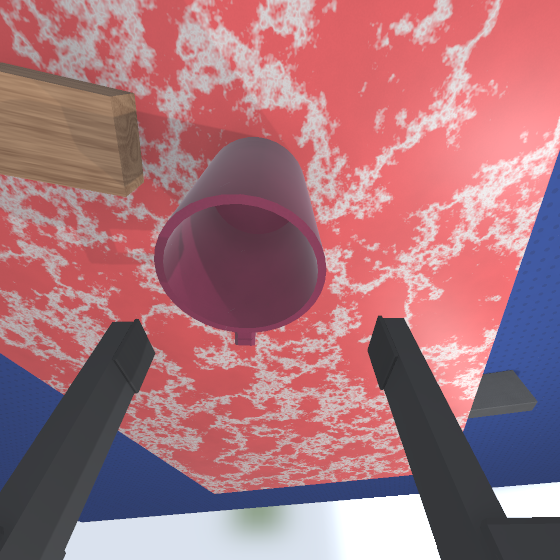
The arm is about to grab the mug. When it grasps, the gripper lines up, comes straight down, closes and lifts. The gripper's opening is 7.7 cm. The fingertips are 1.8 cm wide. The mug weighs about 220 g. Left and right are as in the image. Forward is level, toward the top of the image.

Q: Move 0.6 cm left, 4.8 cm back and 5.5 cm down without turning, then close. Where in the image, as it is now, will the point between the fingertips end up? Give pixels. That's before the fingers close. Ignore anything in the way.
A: [257, 316]

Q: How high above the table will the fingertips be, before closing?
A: 7.5 cm

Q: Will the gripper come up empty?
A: No.

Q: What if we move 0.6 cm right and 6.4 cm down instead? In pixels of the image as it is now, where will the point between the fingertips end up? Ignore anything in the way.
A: [277, 241]

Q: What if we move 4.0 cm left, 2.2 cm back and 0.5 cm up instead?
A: [155, 384]

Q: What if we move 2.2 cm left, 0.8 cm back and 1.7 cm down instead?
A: [209, 316]

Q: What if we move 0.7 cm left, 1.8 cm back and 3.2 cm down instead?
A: [251, 307]
